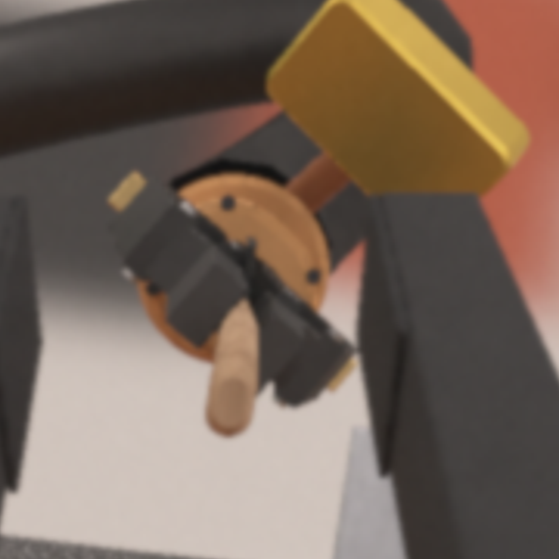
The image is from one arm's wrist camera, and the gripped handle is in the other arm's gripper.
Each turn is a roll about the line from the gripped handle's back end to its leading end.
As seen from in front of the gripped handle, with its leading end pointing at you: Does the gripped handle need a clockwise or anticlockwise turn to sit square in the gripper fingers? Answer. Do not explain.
clockwise
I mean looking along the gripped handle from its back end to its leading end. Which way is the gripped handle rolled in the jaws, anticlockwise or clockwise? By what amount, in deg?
clockwise, 32°
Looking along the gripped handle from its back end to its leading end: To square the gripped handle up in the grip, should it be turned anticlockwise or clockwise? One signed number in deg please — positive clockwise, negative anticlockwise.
-32
